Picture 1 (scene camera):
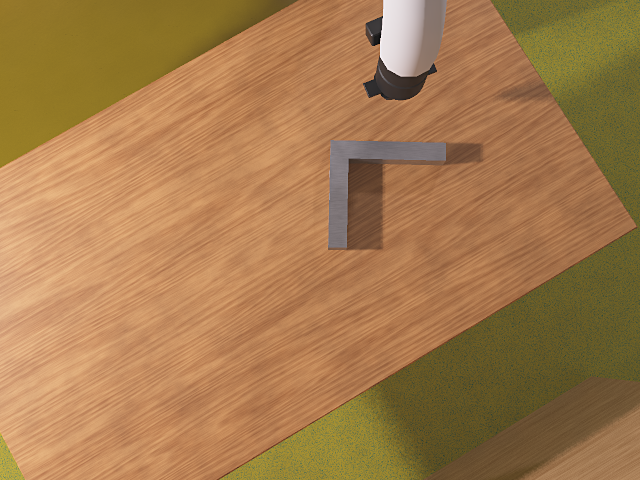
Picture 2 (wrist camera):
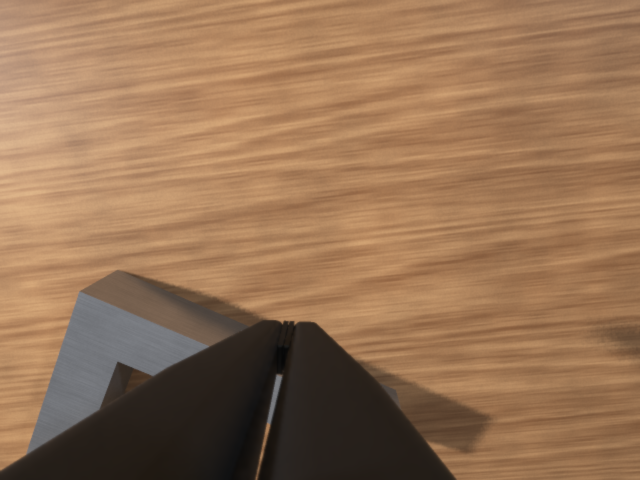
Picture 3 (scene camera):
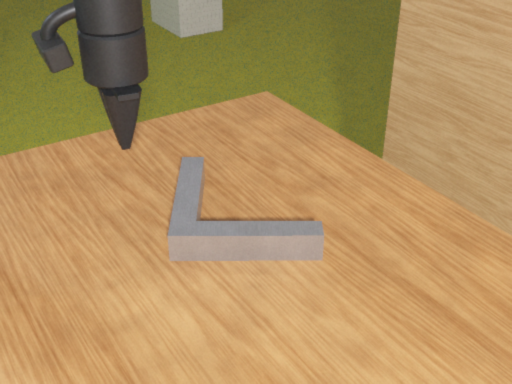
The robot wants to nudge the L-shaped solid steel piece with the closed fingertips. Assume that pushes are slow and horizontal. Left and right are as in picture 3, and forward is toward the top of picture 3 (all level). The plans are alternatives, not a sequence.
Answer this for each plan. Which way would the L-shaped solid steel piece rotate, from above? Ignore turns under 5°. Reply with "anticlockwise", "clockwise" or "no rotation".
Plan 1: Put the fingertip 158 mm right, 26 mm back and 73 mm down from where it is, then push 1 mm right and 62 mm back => clockwise
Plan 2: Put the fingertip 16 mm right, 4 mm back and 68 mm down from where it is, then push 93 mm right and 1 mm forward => clockwise
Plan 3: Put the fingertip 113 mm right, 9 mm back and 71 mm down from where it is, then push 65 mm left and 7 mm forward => anticlockwise
